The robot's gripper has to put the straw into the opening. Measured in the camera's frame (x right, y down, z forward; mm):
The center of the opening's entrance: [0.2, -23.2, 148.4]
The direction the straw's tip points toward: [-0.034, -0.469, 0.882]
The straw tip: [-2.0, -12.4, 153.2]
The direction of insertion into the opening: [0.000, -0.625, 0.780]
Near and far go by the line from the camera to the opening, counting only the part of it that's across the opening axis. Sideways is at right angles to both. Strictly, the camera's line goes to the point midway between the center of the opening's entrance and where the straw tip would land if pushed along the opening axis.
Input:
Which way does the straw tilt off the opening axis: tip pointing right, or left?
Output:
left
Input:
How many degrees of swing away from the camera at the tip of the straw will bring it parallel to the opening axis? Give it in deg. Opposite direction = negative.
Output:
-11
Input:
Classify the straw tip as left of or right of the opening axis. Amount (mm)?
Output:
left, 2.1 mm
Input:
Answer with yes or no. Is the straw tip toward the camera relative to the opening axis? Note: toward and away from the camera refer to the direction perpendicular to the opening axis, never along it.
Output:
no
